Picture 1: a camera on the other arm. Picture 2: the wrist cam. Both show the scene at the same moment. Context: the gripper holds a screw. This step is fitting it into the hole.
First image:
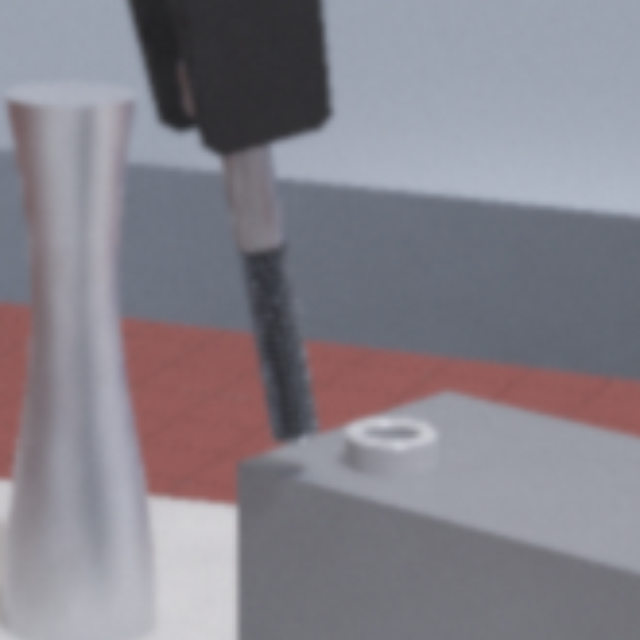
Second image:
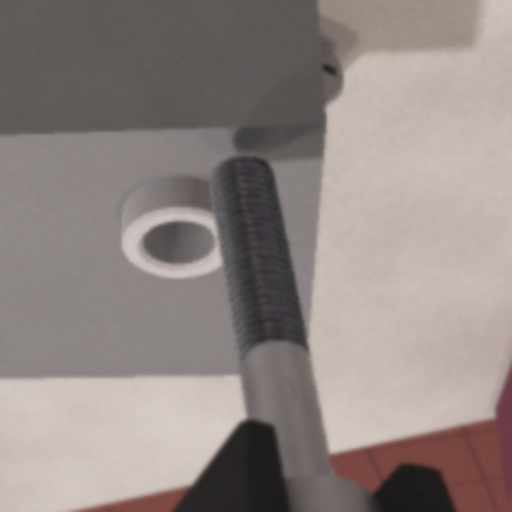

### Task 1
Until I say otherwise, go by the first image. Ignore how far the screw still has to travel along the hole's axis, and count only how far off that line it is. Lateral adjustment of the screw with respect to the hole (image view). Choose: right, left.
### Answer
Right
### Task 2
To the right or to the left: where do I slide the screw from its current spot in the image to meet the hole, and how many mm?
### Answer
To the right, 11 mm
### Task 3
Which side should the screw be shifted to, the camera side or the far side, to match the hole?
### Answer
The far side, 5 mm.
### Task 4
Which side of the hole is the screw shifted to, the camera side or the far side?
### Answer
The camera side, 5 mm.
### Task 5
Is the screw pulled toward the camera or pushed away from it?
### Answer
pulled
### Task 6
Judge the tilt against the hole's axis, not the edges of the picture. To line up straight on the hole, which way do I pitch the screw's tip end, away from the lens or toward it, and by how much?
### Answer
Toward the lens, 5°
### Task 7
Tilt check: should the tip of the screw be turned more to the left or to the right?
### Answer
left
